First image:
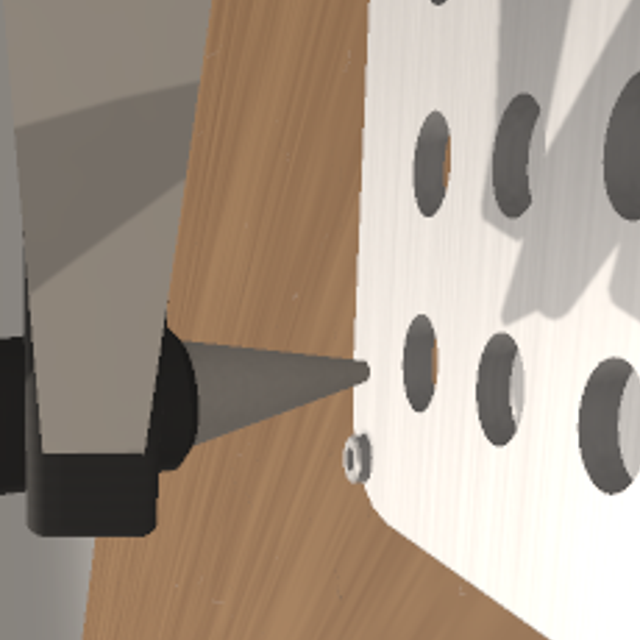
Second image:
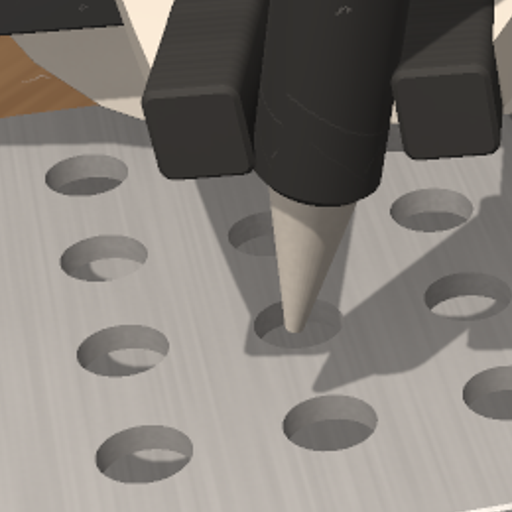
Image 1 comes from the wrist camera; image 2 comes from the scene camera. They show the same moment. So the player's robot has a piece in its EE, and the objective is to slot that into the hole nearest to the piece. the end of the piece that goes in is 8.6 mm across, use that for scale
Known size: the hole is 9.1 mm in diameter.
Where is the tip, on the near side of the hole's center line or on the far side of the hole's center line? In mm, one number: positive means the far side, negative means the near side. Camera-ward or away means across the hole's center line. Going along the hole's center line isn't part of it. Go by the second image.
1.3

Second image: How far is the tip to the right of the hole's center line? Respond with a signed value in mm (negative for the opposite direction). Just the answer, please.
-2.3

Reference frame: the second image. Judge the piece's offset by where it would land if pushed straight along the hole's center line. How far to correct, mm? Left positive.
-2.3 mm
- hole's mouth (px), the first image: (499, 389)
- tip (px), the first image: (364, 371)
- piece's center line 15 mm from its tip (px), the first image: (191, 393)
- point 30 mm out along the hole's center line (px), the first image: (127, 401)
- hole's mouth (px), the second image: (330, 422)
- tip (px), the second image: (294, 327)
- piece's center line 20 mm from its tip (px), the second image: (320, 142)
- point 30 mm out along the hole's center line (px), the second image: (298, 147)
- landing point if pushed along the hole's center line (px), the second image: (305, 417)
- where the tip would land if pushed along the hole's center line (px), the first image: (489, 367)
